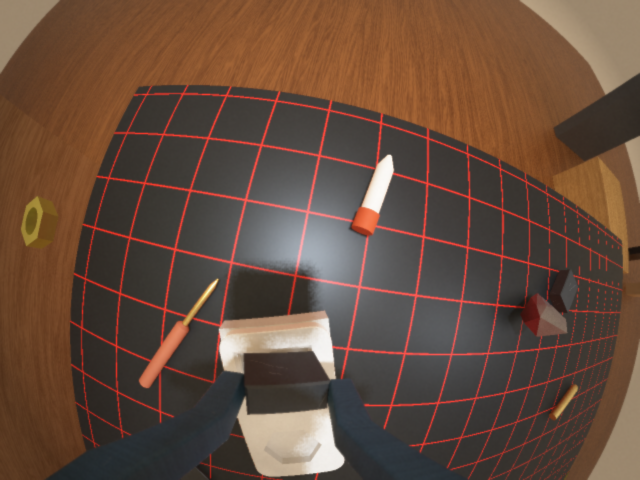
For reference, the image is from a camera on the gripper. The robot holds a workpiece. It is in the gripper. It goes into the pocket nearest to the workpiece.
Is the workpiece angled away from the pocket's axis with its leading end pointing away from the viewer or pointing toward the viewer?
Toward

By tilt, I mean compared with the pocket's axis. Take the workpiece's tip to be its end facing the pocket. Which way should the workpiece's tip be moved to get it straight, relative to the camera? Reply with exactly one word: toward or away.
away

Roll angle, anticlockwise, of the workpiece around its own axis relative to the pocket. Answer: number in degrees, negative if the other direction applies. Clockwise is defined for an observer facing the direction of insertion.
-9

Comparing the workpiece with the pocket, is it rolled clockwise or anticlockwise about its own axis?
Clockwise

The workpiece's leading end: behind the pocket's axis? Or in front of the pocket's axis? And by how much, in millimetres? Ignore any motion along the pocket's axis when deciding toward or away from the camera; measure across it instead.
In front, 7.2 mm

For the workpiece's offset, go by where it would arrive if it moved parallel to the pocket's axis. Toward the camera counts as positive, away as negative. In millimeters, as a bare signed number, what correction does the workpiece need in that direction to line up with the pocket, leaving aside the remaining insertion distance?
-7.2
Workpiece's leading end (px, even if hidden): [278, 365]
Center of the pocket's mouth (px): [275, 369]
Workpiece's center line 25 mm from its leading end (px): [287, 394]
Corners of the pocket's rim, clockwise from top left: [236, 355], [308, 348], [312, 380], [244, 386]
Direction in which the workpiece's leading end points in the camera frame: [-0.28, -0.07, 0.96]
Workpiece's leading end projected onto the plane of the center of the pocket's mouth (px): [279, 358]
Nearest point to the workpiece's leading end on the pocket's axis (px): [274, 376]
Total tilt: 11 degrees
